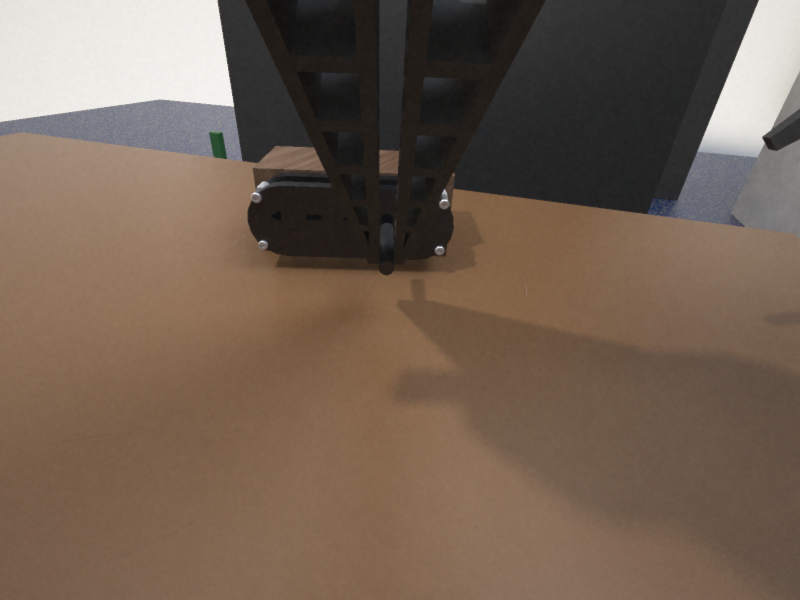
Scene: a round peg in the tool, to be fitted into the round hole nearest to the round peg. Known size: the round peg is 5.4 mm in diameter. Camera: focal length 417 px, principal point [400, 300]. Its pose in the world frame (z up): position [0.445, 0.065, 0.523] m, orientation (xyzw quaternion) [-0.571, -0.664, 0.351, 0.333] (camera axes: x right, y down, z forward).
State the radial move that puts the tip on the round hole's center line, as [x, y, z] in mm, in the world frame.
[0.0, 0.0, -2.6]
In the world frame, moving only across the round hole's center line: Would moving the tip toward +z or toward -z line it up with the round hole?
-z
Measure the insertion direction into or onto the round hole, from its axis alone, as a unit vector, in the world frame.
[-0.99, -0.14, 0.00]
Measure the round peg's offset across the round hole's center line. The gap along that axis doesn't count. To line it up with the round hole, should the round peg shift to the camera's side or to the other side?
the other side
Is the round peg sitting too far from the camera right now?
No
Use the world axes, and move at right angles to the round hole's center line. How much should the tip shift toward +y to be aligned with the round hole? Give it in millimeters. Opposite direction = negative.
0.0
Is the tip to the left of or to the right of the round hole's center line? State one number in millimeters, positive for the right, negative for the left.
0.0
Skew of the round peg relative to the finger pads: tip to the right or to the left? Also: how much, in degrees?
0°
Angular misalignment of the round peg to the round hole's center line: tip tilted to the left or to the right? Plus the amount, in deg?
0°
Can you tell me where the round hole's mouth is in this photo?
[387, 220]
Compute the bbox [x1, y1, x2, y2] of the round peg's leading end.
[380, 222, 393, 234]
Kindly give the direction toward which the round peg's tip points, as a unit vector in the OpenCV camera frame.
[-0.02, -0.53, 0.85]
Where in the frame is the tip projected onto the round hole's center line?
[386, 234]
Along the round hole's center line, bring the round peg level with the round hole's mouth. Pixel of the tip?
[387, 214]
